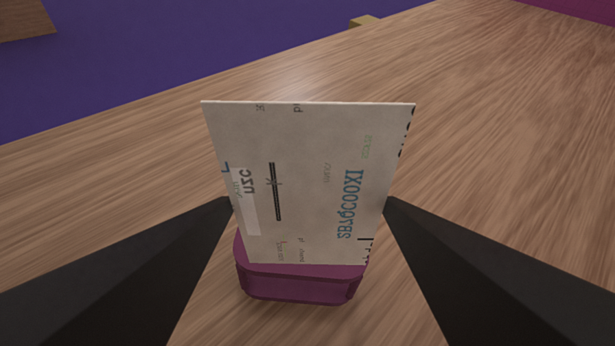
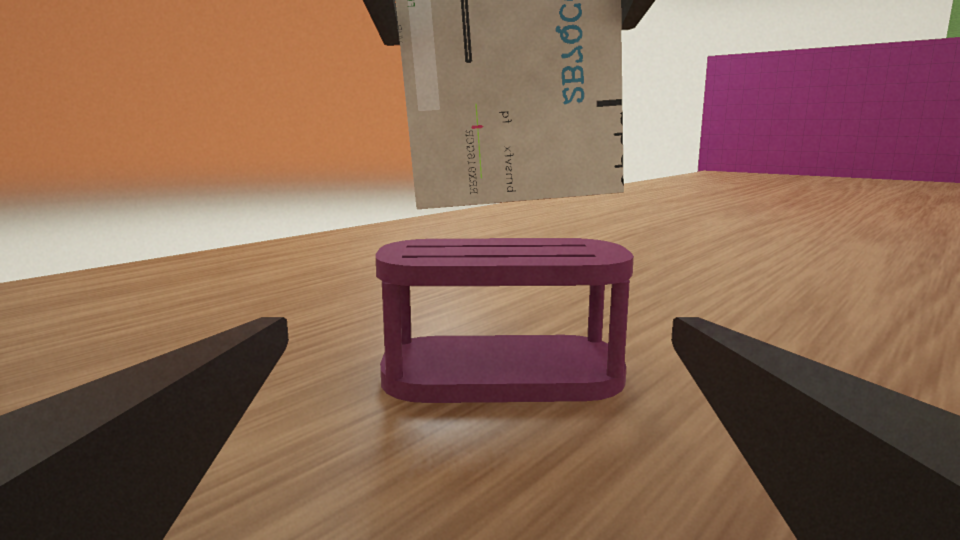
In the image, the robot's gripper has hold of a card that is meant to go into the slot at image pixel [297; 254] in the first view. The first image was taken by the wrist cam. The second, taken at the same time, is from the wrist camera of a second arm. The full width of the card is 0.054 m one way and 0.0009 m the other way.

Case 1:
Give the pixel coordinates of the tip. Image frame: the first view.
(307, 263)
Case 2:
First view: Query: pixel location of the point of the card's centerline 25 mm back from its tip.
(307, 234)
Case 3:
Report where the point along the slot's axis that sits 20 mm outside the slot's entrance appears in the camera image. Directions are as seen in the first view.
(299, 234)
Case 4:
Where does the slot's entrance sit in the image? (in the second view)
(498, 256)
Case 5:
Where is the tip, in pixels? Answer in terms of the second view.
(520, 201)
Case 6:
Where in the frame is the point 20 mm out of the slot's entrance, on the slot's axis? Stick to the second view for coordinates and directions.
(499, 186)
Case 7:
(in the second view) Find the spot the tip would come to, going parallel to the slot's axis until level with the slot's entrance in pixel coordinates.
(519, 267)
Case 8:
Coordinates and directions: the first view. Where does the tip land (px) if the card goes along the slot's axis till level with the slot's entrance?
(305, 279)
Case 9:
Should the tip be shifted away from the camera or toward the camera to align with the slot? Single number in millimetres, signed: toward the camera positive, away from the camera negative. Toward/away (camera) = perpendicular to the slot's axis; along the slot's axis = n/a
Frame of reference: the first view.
-13.3
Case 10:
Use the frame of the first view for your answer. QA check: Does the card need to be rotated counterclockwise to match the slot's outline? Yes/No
No
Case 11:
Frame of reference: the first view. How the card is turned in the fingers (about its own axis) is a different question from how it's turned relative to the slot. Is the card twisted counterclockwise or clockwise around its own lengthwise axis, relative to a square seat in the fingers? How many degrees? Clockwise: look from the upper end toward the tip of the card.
1 degree clockwise
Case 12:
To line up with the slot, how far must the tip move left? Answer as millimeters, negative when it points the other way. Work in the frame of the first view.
5.4
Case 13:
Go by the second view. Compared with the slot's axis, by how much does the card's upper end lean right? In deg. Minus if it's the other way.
-4
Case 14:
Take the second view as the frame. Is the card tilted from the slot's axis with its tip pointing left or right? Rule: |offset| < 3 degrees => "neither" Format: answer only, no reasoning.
Right
